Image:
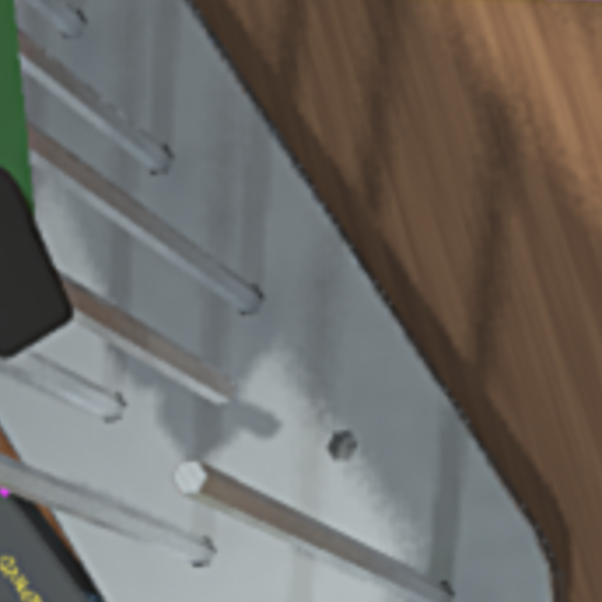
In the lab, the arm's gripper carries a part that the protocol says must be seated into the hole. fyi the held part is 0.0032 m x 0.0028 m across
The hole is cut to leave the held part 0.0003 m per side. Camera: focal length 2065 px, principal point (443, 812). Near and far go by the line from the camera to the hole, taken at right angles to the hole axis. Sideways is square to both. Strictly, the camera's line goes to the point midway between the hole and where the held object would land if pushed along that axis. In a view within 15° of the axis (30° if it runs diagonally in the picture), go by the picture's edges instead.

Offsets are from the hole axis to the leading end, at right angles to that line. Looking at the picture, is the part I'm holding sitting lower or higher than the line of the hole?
lower
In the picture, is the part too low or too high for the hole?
It's too low in the picture.
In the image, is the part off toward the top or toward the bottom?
Bottom
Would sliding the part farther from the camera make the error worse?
Yes
